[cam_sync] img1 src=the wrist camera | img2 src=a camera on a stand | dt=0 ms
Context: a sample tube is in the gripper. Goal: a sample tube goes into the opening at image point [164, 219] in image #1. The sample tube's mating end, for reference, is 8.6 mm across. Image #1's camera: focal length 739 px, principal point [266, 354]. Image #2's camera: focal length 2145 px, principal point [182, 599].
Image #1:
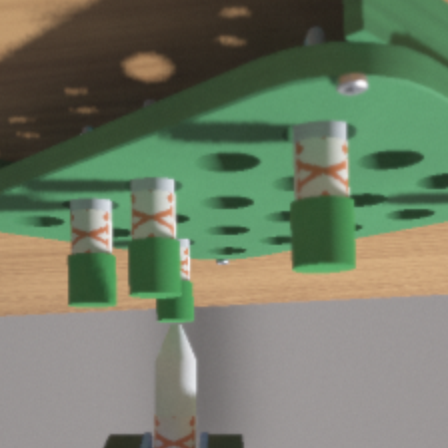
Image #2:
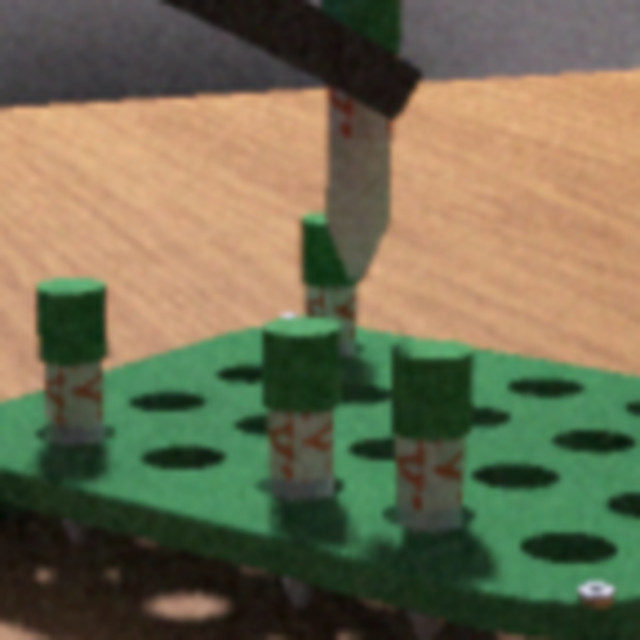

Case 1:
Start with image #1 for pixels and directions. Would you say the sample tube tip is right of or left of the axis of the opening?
right

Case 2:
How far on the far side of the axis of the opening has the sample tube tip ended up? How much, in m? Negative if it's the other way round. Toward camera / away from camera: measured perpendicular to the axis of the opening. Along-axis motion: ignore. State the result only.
-0.0218

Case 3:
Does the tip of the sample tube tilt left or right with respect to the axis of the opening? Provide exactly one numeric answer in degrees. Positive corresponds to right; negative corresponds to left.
2

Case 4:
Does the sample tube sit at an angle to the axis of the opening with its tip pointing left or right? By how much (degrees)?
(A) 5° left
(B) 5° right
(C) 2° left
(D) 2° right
D
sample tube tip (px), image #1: [175, 324]
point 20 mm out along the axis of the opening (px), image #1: [166, 302]
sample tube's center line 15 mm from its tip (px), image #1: [175, 396]
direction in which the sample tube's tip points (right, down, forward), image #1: [0.00, -1.00, 0.04]
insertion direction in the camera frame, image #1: [-0.03, -1.00, 0.04]
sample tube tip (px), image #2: [357, 278]
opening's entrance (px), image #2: [515, 476]
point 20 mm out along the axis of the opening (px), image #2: [521, 331]
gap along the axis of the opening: 0.0272 m
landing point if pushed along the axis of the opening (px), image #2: [354, 475]
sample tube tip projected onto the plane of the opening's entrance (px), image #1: [172, 195]
